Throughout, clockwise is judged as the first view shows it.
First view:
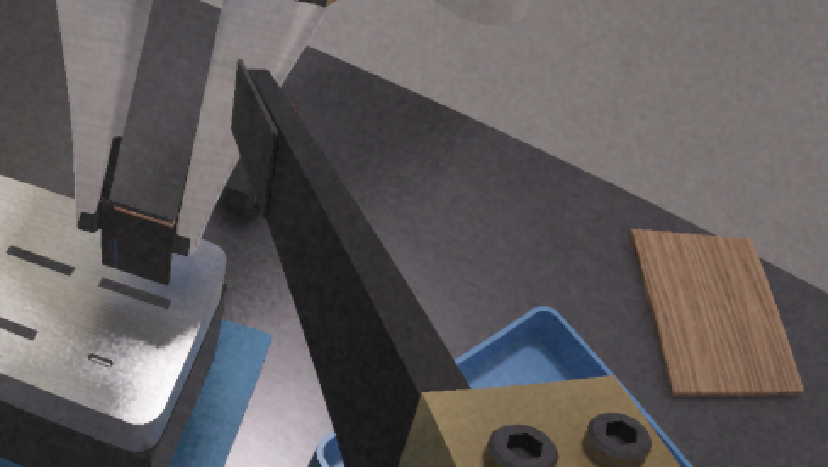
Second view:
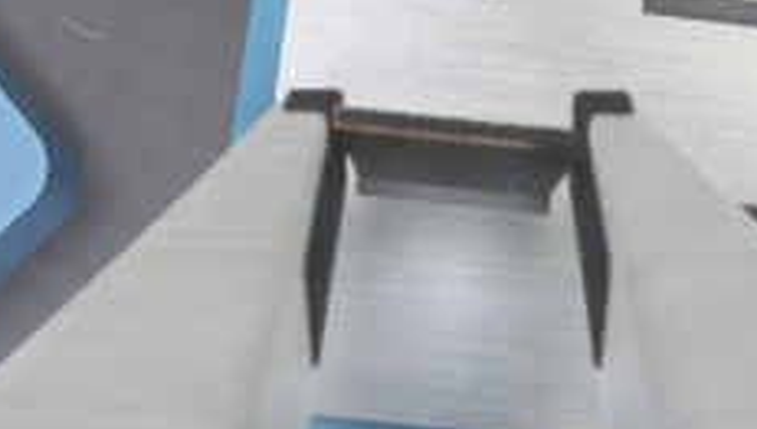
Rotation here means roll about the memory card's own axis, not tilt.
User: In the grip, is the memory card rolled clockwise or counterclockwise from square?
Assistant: clockwise
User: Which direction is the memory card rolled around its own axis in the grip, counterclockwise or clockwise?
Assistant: clockwise
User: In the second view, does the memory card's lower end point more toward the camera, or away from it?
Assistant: away
